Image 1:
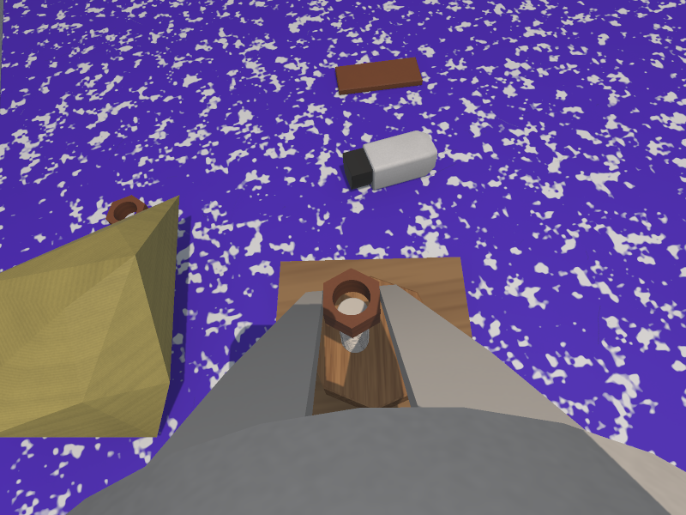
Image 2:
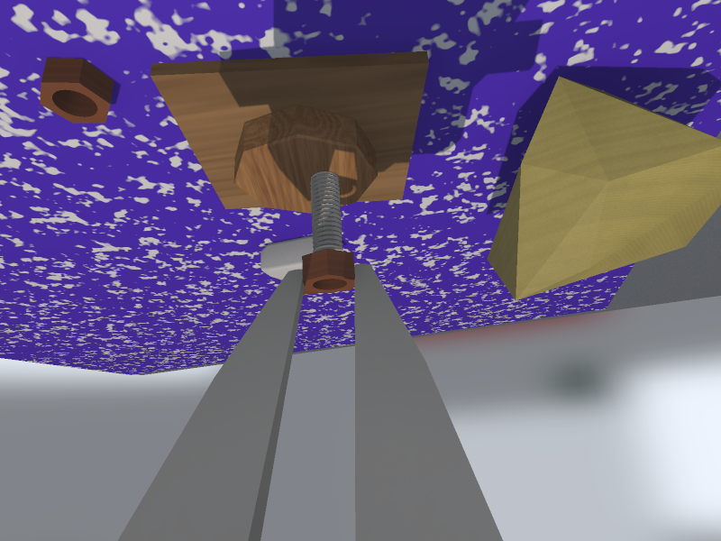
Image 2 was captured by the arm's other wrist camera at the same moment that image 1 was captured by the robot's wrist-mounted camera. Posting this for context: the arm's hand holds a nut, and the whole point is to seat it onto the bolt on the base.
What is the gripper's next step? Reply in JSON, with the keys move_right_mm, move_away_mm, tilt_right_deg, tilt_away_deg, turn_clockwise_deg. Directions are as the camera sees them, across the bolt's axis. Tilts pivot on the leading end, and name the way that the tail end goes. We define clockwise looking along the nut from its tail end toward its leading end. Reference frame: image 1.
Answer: {"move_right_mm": 0.0, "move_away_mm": -0.3, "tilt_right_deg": 0, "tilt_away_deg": 0, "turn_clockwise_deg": 0}
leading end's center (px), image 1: x=352, y=308
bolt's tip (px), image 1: x=352, y=311
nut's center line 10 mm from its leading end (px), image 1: x=351, y=297
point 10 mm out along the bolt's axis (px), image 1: x=351, y=301
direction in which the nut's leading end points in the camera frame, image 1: [0.05, 0.48, 0.88]
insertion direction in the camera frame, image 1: [0.05, 0.48, 0.88]
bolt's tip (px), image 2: x=328, y=252
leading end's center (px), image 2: x=328, y=259
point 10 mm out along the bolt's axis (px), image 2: x=329, y=277
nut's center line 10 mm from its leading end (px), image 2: x=329, y=284
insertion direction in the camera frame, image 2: [-0.07, -0.93, 0.35]
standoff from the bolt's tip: 3 mm
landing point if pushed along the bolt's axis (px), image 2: x=328, y=253
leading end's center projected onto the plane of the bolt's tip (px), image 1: x=352, y=311
